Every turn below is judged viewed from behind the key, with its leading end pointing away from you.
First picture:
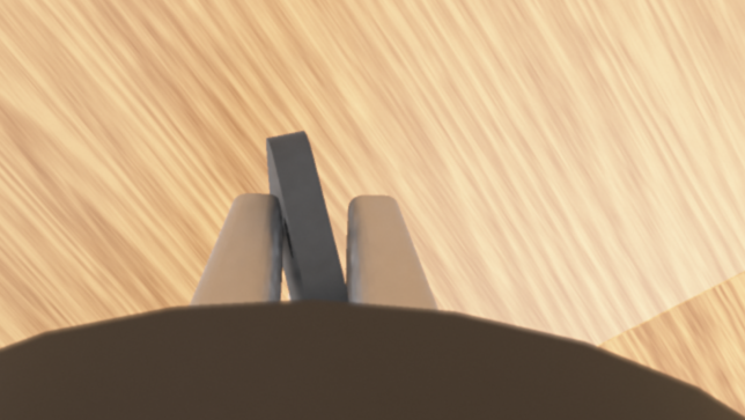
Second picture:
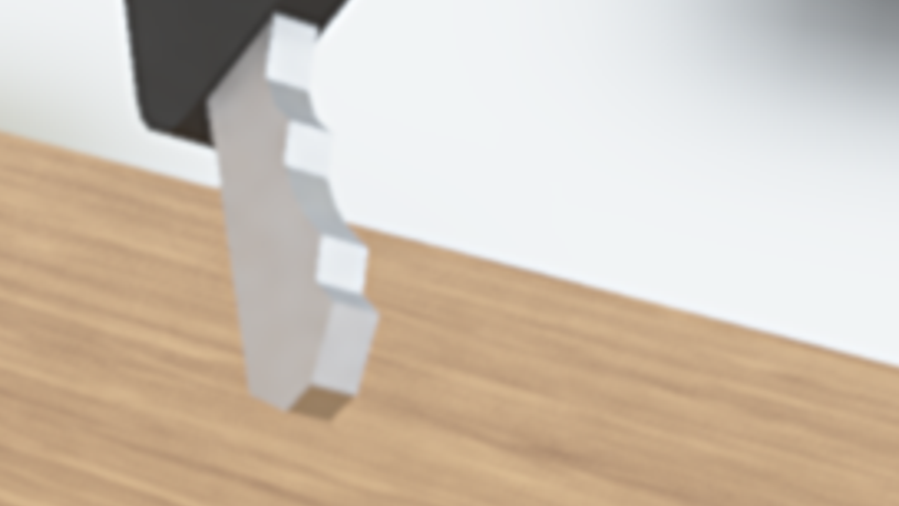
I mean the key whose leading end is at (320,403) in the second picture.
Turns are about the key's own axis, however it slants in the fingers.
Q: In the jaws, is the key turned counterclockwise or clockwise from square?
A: Counterclockwise
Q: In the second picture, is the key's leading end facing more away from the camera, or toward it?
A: Toward
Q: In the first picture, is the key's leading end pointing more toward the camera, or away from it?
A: Away
